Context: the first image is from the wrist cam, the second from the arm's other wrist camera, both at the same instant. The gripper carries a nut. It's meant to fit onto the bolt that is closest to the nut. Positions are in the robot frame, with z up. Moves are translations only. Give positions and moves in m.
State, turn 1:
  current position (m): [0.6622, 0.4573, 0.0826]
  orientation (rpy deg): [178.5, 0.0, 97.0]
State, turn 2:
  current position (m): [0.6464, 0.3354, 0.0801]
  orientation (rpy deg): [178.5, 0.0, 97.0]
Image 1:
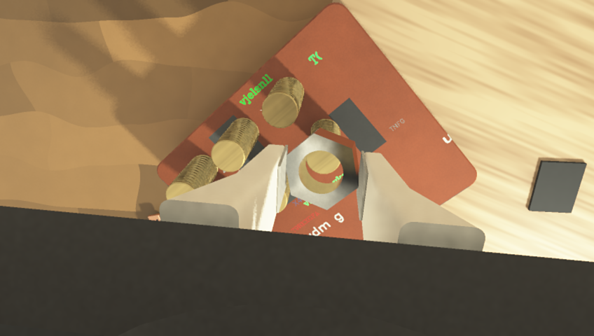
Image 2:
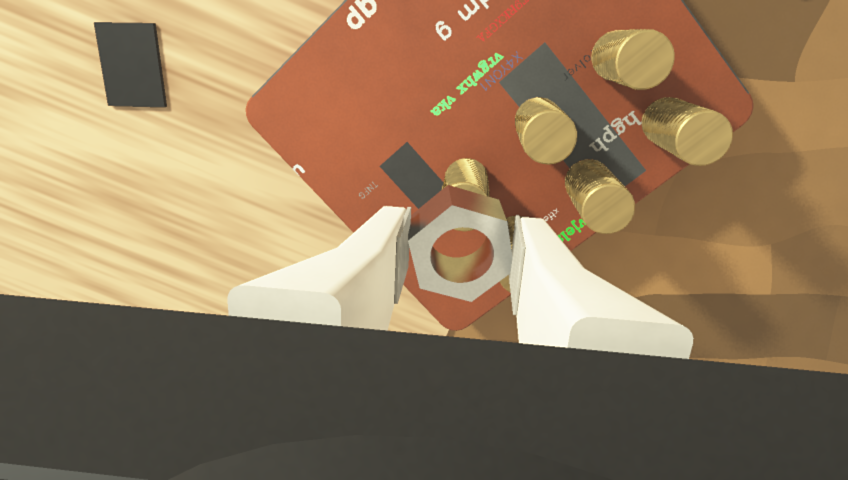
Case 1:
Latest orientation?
[178.5, 0.0, 97.0]
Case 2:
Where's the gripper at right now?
[0.6464, 0.3354, 0.0801]
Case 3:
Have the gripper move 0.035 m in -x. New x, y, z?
[0.6114, 0.3354, 0.0801]
